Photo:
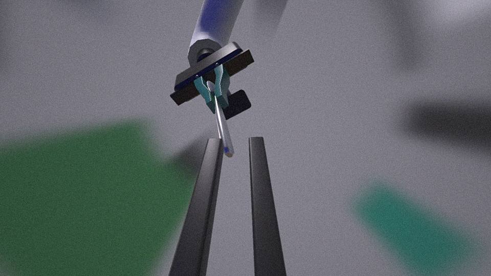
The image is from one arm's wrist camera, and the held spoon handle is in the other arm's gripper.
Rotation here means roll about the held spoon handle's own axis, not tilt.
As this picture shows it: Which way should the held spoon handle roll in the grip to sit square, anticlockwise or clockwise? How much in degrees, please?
clockwise, 11°
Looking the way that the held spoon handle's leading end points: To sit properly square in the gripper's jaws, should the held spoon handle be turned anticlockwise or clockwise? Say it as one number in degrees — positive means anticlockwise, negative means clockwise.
11
